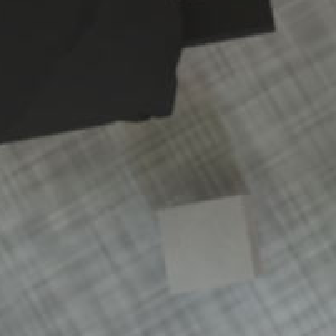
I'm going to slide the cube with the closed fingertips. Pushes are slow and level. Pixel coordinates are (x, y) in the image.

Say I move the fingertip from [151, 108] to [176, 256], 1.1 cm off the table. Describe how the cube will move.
It slides, and turns counterclockwise by about 30° (seen from above).
